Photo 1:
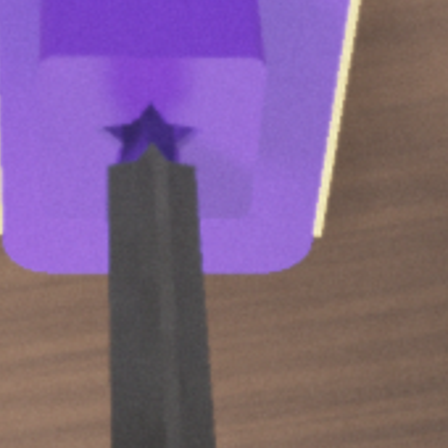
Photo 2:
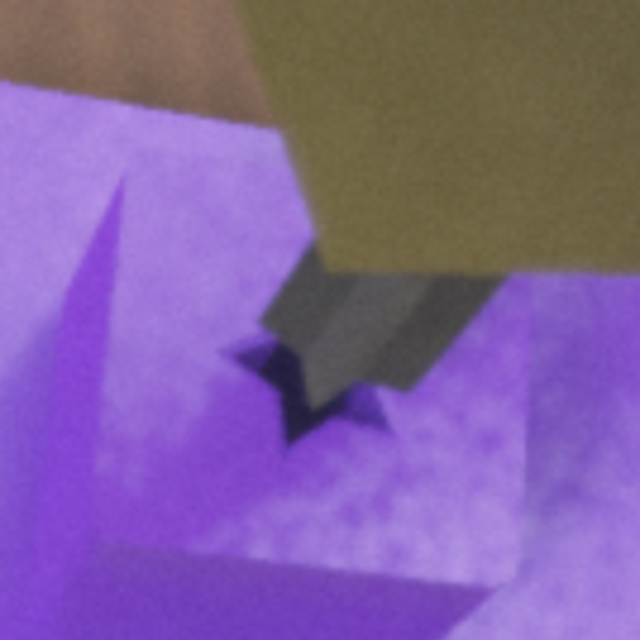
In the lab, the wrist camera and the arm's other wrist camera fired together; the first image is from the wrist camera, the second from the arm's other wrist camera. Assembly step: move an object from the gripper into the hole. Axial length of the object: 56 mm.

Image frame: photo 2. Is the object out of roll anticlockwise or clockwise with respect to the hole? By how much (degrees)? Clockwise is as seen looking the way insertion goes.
0°

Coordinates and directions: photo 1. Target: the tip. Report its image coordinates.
(150, 175)

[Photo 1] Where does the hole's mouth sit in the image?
(149, 142)

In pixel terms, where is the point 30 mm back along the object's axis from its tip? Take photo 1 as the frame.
(161, 432)

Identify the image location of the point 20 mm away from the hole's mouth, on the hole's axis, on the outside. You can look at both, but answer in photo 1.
(156, 297)

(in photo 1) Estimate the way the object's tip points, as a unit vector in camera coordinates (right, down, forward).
[-0.03, -0.70, 0.72]

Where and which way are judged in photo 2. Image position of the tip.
(343, 336)

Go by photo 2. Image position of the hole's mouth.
(324, 366)

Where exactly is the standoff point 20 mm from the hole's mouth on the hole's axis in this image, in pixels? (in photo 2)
(428, 227)

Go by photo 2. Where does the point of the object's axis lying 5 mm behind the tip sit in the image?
(368, 302)

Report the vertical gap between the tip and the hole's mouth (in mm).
4.8 mm

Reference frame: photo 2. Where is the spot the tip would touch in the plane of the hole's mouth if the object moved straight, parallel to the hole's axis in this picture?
(320, 366)

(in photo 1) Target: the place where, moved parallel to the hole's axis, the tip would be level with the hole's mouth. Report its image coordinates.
(149, 140)
